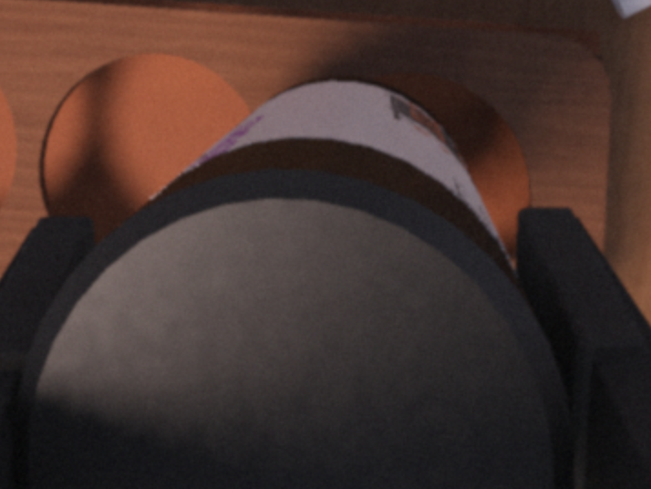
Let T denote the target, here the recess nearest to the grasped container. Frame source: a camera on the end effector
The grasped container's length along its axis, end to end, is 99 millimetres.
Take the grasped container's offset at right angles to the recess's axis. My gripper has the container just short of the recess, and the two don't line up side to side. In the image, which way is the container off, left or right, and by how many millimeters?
Left, 11.9 mm
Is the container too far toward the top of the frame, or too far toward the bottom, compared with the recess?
Too far toward the top
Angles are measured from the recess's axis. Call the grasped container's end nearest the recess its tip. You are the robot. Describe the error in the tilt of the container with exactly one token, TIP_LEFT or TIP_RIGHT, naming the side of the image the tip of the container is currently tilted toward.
TIP_LEFT
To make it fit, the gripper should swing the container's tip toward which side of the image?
Right
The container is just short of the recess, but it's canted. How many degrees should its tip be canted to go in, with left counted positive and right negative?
-2°
